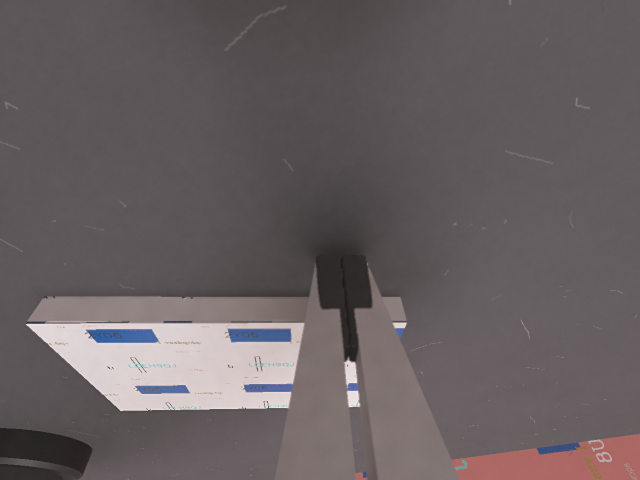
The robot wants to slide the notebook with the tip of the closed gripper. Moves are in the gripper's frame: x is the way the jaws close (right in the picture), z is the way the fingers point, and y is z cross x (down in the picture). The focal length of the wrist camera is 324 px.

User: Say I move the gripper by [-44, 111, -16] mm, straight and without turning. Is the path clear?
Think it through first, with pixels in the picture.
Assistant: Path of the gripper's tip: [340, 264] to [248, 424]
Height above the table: 4 mm to 20 mm
After 21 mm, a finger hits the notebook at [296, 323].
Answer: No
